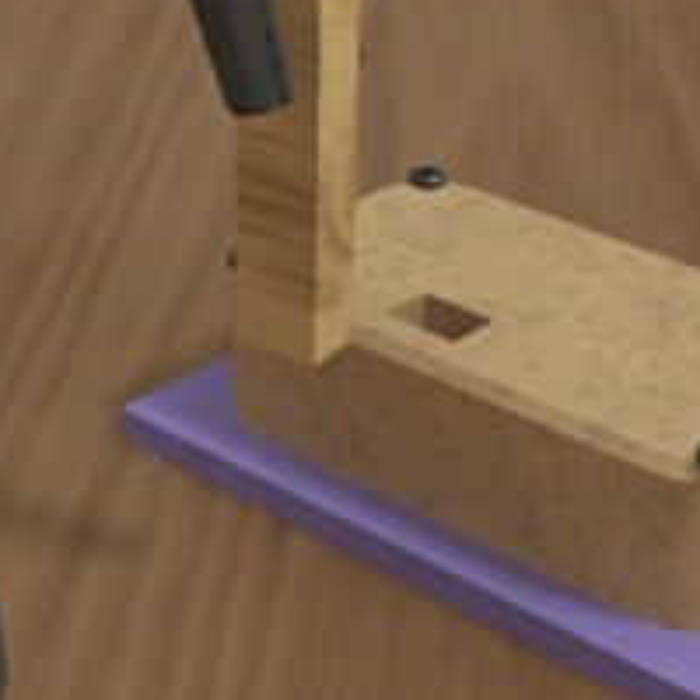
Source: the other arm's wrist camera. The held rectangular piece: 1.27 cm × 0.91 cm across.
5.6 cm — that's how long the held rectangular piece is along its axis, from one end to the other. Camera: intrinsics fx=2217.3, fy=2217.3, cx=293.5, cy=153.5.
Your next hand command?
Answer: Roll the held rectangular piece 9° clockwise, as seen from its tail end. Shift the held rectangular piece 20.4 mm to the right and 27.3 mm away from the viewer. Then push it straight in.

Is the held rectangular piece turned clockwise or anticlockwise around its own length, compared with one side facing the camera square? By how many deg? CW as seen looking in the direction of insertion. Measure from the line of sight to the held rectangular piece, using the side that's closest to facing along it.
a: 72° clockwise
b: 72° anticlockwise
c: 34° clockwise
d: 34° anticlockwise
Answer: c
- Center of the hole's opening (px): [439, 316]
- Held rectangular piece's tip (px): [293, 342]
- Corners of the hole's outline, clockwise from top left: [383, 313], [425, 292], [495, 320], [453, 342]
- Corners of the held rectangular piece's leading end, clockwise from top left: [240, 342], [274, 319], [347, 342], [313, 366]
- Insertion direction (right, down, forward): [-0.01, 0.92, 0.39]
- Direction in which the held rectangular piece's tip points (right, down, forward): [-0.01, 0.92, 0.39]
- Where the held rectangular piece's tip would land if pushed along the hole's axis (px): [293, 403]
